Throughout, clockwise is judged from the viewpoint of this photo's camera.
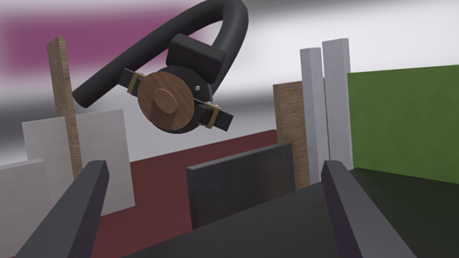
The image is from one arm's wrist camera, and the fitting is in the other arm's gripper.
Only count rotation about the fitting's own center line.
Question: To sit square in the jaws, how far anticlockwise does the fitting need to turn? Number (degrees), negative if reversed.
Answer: 27
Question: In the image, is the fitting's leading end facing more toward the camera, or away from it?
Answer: toward
